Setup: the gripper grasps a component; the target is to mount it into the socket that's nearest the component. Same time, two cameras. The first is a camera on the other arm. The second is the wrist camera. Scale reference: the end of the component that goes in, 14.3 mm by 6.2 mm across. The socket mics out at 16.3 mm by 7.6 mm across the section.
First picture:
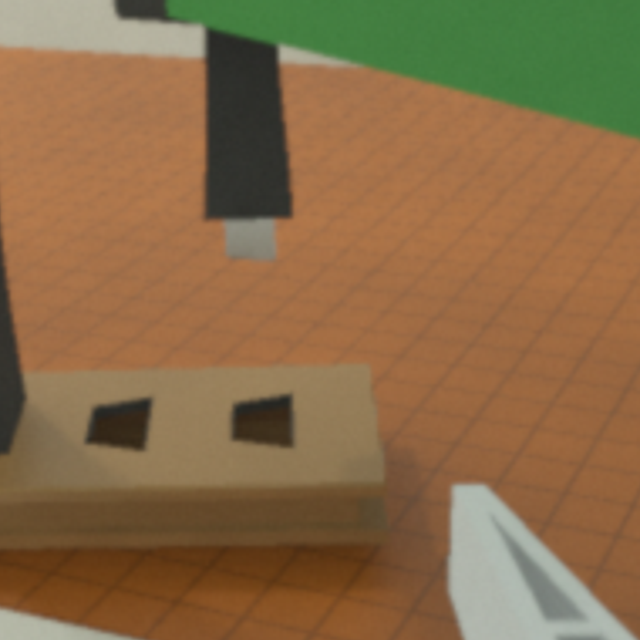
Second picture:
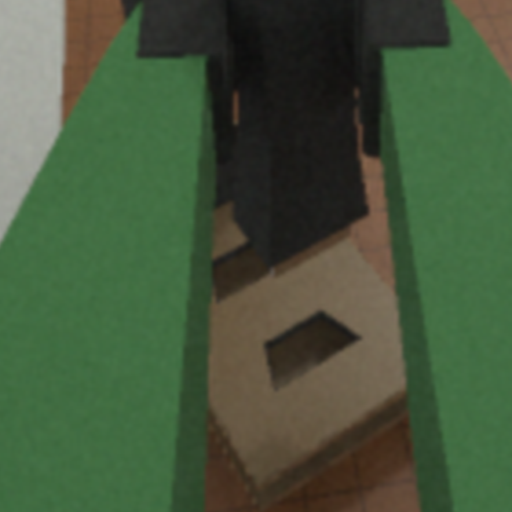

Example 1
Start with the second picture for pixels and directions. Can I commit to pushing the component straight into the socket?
Yes. It's lined up and straight, so guide it straight in.
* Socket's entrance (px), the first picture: [262, 420]
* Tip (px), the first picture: [251, 245]
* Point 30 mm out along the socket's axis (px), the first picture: [252, 204]
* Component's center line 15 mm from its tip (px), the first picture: [246, 132]
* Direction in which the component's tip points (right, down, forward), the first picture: [0.07, 0.96, 0.27]
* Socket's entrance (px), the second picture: [305, 345]
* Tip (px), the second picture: [301, 244]
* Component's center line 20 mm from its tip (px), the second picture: [298, 152]
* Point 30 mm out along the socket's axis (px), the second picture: [300, 222]
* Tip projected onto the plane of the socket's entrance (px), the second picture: [306, 342]
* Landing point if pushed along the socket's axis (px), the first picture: [259, 419]
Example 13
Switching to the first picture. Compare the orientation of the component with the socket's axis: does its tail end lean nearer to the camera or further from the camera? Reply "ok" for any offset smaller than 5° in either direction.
ok
